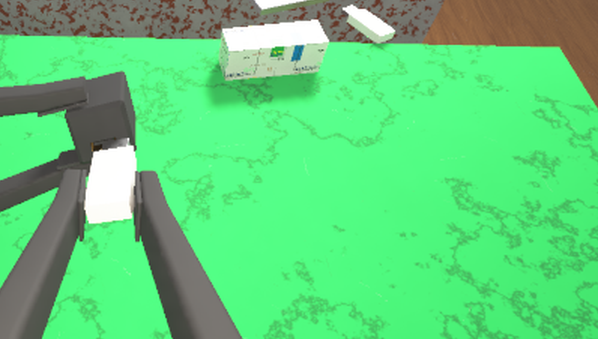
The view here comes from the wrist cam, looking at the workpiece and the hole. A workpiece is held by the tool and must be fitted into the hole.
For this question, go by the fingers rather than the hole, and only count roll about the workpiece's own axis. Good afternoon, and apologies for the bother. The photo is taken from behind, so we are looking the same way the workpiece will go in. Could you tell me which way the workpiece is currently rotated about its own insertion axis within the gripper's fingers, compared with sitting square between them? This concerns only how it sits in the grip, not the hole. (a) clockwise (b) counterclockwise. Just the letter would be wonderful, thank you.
b

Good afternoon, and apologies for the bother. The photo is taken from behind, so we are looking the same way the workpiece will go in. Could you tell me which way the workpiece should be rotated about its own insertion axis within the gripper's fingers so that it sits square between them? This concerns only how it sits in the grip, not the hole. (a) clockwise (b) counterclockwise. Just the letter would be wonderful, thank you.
a

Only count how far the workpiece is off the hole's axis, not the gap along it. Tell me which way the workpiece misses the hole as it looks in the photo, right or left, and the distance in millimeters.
Right, 6 millimeters

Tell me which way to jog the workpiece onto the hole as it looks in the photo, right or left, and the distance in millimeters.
Left, 6 millimeters

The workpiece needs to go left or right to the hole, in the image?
Left

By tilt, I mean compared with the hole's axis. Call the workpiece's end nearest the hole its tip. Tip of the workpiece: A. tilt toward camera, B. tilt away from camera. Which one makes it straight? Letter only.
B

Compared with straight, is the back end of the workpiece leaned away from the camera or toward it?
Away from the camera

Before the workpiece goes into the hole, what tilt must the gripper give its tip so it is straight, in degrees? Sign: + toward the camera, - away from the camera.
-2°

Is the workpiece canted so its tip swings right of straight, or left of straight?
Right

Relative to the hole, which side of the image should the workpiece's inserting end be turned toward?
Left

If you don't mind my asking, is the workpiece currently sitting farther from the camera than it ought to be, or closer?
closer

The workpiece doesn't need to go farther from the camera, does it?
Yes, it does.

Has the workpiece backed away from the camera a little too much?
No
